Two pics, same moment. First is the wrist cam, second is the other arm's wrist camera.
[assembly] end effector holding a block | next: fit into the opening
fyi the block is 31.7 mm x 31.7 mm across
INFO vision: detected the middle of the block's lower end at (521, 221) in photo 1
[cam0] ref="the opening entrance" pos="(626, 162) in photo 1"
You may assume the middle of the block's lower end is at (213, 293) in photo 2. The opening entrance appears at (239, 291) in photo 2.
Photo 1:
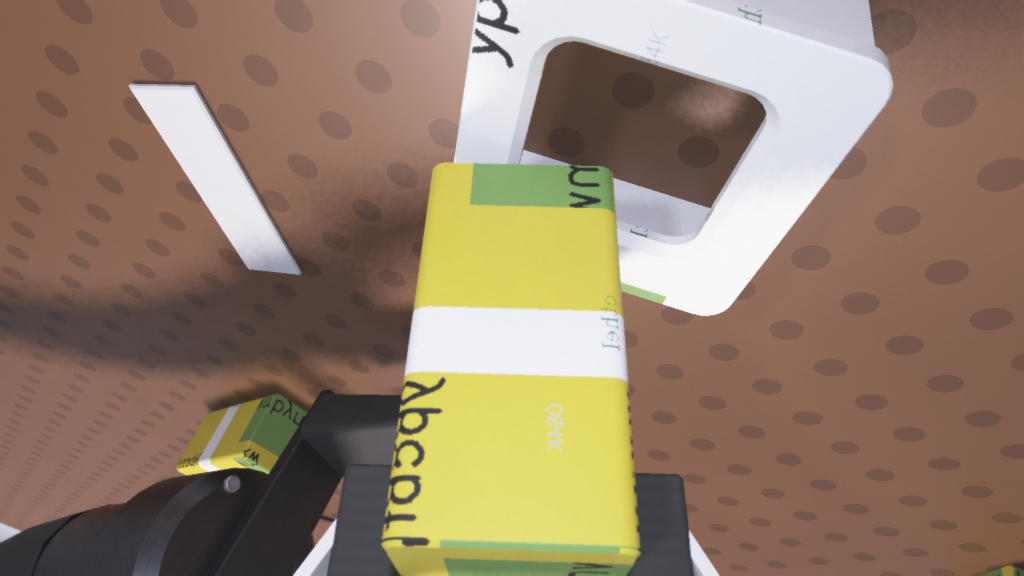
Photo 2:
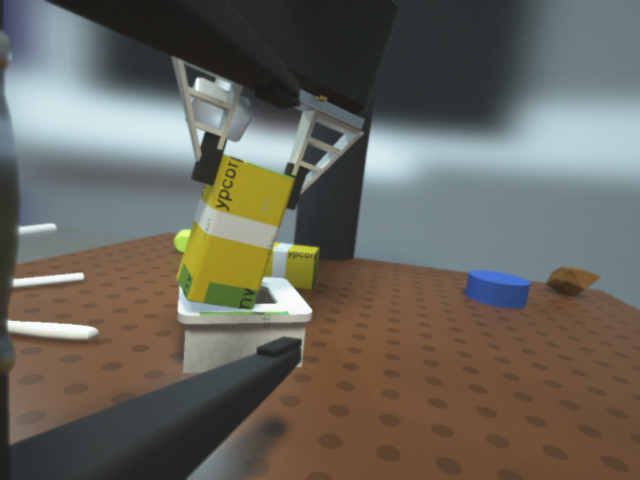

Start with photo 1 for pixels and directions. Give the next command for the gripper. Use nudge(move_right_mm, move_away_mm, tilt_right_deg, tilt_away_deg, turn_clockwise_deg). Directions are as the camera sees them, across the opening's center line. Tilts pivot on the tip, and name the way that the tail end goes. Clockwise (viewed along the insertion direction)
nudge(15.4, -17.2, -13, -2, 10)

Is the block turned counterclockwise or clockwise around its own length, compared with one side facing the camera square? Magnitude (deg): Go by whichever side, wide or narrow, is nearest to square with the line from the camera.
0°
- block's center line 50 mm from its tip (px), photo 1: (513, 478)
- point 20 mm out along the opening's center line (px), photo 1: (608, 245)
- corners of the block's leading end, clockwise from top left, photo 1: (434, 162), (611, 166), (593, 270), (447, 266)
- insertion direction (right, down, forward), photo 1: [0.25, -0.76, 0.60]
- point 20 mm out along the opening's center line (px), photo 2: (242, 254)
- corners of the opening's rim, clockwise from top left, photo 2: (202, 281), (268, 282), (281, 302), (205, 302)
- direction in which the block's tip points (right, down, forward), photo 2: [-0.32, 0.94, 0.10]
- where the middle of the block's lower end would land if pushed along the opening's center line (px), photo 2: (213, 302)
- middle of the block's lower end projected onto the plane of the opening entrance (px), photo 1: (526, 206)

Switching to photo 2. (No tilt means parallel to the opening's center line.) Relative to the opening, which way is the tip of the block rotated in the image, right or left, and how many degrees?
Left, 13 degrees

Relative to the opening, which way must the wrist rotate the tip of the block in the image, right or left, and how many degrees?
Right, 13 degrees
